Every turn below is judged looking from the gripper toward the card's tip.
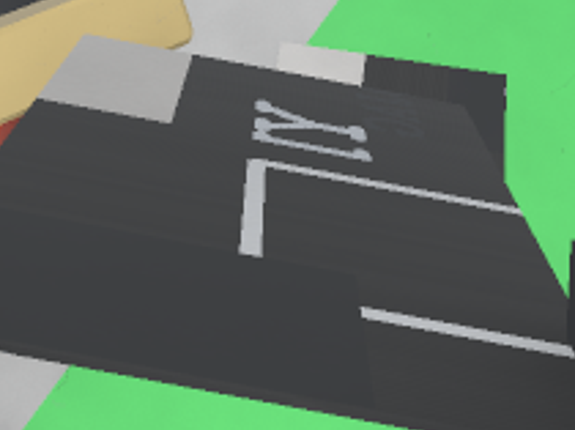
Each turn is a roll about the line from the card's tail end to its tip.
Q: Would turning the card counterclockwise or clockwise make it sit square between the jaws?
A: counterclockwise
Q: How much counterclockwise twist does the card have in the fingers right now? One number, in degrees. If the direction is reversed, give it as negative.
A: -8
